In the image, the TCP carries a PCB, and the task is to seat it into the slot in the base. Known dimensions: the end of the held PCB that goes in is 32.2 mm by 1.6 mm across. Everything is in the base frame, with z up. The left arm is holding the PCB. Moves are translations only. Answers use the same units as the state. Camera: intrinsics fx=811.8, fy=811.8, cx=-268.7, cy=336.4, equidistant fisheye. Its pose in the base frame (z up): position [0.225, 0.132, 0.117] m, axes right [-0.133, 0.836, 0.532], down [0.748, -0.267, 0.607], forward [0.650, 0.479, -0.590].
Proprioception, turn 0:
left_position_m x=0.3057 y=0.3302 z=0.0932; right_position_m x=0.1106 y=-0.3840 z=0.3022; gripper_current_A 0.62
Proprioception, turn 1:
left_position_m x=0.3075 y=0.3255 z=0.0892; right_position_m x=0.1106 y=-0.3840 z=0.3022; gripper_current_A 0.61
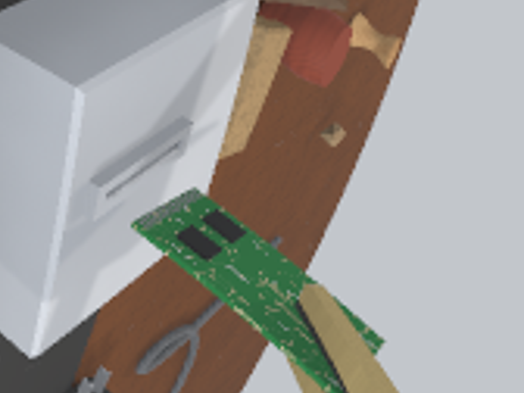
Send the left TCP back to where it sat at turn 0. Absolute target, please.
x=0.3057 y=0.3302 z=0.0932
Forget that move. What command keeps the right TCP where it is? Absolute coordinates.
x=0.1106 y=-0.3840 z=0.3022
